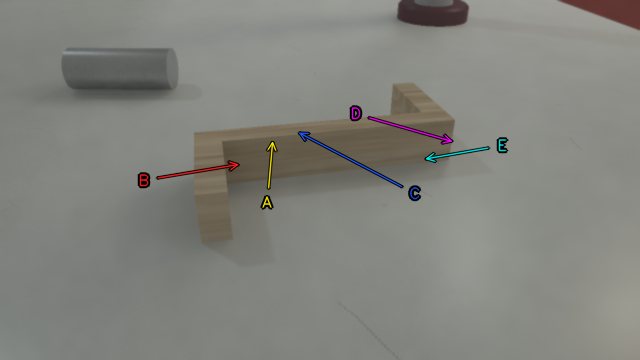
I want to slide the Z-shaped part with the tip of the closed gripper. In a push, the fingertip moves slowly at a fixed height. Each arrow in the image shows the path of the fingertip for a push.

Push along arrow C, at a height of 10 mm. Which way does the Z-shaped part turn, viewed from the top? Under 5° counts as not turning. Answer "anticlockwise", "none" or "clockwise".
anticlockwise
